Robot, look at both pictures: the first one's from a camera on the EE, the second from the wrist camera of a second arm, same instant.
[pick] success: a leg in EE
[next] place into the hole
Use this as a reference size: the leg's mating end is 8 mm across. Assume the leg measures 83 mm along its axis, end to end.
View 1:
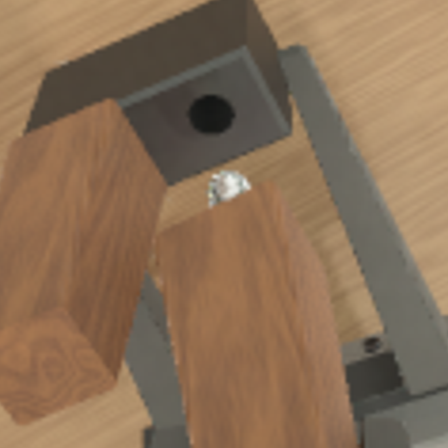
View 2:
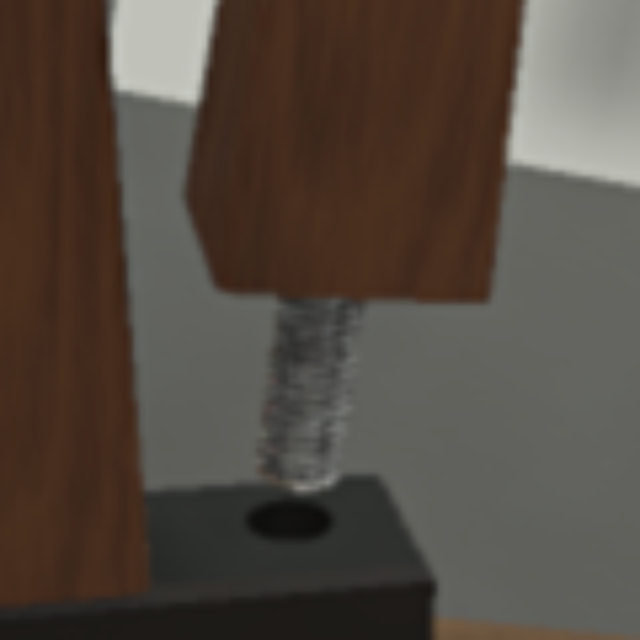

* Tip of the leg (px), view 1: (227, 188)
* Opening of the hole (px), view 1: (211, 115)
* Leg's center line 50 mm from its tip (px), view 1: (260, 357)
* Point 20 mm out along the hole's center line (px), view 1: (208, 166)
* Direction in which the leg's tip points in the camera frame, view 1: [-0.23, -0.46, 0.86]
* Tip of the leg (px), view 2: (297, 470)
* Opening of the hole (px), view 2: (289, 520)
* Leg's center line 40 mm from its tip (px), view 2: (357, 51)
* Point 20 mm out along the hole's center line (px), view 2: (292, 335)
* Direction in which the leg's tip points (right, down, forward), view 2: [-0.13, 0.92, 0.38]
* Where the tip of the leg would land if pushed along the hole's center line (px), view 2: (294, 574)
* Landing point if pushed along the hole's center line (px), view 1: (228, 159)

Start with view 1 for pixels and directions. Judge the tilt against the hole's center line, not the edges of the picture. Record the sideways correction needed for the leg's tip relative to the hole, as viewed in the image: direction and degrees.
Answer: Right, 7°

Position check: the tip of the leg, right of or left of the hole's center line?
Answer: Right

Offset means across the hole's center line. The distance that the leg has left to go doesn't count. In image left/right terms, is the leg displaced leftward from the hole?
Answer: No

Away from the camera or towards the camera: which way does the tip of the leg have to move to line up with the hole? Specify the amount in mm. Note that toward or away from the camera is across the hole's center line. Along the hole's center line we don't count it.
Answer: Towards, 10 mm

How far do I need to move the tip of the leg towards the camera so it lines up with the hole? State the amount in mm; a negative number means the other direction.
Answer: +10

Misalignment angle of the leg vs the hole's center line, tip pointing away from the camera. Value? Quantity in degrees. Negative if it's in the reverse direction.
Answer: -1

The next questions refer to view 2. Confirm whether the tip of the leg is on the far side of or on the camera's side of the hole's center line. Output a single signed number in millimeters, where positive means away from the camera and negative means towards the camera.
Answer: -11

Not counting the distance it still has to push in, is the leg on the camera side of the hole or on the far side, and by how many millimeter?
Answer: On the camera side, 11 mm.
